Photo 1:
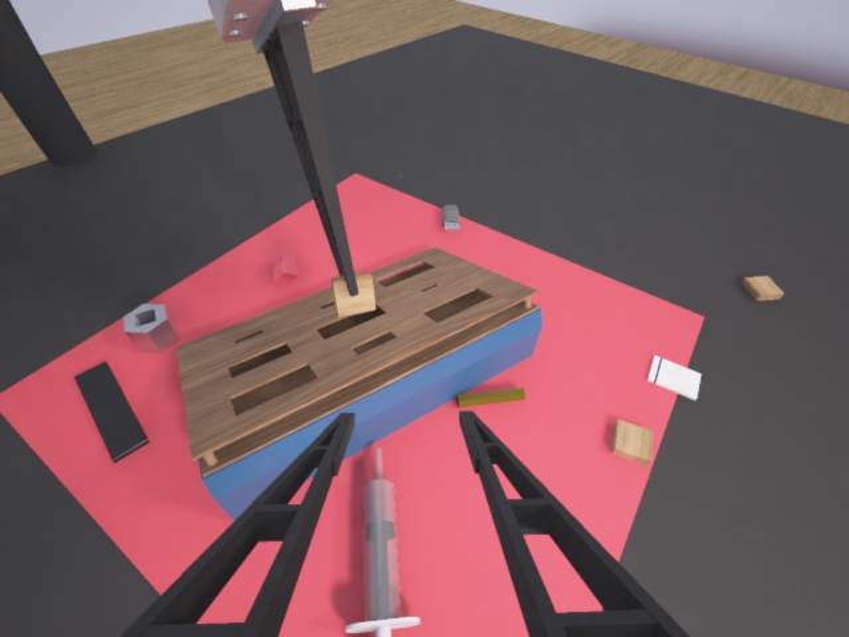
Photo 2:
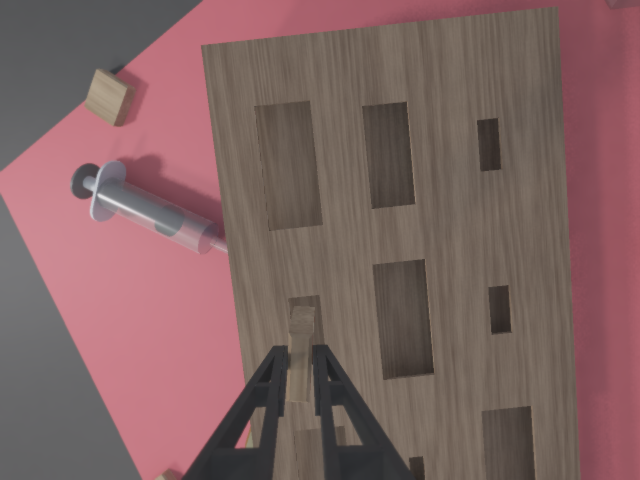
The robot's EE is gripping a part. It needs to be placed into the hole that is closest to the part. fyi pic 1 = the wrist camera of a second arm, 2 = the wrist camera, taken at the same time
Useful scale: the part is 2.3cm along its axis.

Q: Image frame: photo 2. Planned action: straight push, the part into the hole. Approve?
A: No. Tilt the part's rear end 7° toward the viewer, pivoting on its leading end. Roll it 9° anticlockwise, as seen from its rear end. Move the part 0.54 cm away from the viewer. Then slide it straight in.

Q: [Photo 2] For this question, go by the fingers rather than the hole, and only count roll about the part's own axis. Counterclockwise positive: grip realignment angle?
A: +3°

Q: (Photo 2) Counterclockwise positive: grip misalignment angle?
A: -3°
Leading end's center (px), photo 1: (356, 312)
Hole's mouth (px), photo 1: (373, 342)
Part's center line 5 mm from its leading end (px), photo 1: (355, 304)
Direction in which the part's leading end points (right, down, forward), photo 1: [0.05, 0.88, 0.48]
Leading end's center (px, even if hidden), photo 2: (303, 336)
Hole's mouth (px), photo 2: (307, 330)
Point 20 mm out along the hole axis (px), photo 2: (306, 348)
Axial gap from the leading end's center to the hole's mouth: 2.36 cm
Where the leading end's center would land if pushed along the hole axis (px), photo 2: (304, 316)
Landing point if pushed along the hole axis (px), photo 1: (366, 346)
